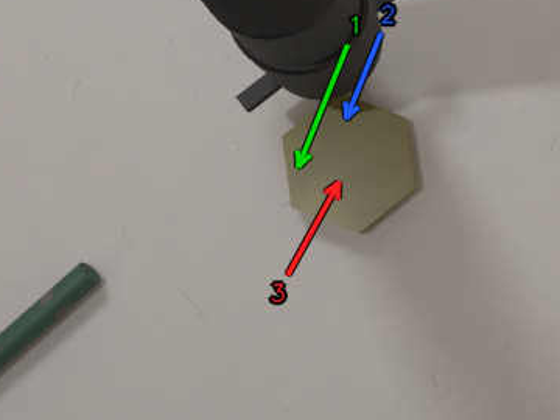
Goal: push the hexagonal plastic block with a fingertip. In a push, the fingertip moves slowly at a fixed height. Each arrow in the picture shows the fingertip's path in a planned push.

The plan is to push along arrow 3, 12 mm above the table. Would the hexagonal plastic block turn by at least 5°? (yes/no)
no
